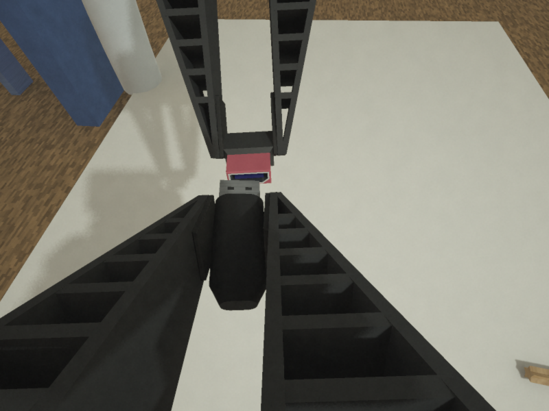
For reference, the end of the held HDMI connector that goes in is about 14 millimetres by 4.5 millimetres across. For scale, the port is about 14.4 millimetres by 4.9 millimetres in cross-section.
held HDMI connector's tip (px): (239, 184)
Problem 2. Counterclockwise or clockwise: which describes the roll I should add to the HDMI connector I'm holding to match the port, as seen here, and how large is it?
Counterclockwise, 8°.
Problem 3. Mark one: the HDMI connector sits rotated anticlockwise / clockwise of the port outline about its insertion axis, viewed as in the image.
clockwise
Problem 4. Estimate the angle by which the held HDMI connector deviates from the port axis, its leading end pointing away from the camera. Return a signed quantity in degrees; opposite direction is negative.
1
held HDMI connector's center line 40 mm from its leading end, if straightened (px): (235, 288)
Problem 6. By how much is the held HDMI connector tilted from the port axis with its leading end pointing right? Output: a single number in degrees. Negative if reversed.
-1
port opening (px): (249, 178)
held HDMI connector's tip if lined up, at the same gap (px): (249, 190)
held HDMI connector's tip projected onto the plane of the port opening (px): (240, 172)
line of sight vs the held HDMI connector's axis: 45°
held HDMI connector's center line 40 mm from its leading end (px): (238, 286)
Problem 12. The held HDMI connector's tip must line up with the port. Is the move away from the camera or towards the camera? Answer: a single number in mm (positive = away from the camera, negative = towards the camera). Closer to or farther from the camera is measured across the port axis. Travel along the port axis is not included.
3.1
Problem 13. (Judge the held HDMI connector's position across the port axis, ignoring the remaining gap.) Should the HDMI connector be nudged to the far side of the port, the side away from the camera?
Yes
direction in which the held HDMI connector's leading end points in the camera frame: [-0.07, -0.76, 0.65]
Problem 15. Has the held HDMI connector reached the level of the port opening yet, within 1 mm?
no
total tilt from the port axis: 2°
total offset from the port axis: 4.7 mm
